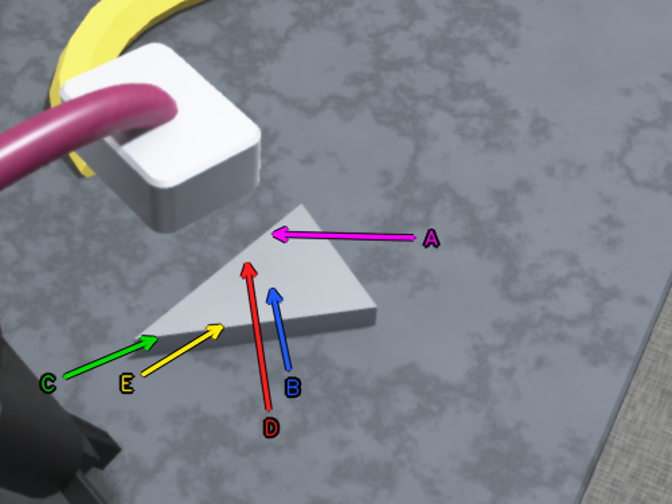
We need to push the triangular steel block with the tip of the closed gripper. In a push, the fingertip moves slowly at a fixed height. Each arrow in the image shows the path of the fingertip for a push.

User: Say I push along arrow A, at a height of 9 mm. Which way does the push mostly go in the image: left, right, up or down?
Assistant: left

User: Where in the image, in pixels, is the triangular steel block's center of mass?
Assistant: (272, 290)

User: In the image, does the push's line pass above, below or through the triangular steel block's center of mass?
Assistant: Above it

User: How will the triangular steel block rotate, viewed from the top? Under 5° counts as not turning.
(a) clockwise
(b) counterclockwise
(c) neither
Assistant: b
